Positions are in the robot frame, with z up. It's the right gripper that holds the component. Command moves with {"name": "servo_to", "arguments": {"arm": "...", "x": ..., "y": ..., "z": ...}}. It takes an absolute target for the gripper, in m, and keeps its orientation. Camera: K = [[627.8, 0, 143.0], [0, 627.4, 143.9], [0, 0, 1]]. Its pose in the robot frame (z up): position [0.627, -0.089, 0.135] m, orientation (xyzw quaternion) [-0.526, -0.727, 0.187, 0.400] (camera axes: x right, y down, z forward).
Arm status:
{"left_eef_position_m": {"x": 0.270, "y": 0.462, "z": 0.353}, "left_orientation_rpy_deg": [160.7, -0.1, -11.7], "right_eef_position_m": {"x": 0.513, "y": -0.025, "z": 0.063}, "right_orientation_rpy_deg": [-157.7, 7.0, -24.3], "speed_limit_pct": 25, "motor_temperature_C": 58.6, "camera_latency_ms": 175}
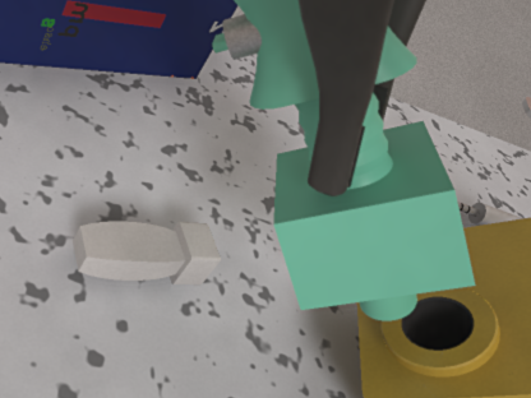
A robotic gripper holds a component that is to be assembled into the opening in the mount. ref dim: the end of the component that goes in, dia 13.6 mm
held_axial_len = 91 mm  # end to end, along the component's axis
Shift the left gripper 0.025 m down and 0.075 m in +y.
{"name": "servo_to", "arguments": {"arm": "left", "x": 0.270, "y": 0.537, "z": 0.328}}
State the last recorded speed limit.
25%
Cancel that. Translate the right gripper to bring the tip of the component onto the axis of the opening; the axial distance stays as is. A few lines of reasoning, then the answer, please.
Now at {"x": 0.513, "y": -0.025, "z": 0.063}
Move by {"x": 0.002, "y": 0.006, "z": 0.007}
x: 0.513 + 0.002 = 0.515
y: -0.025 + 0.006 = -0.019
z: 0.063 + 0.007 = 0.070
=> {"name": "servo_to", "arguments": {"arm": "right", "x": 0.515, "y": -0.019, "z": 0.070}}
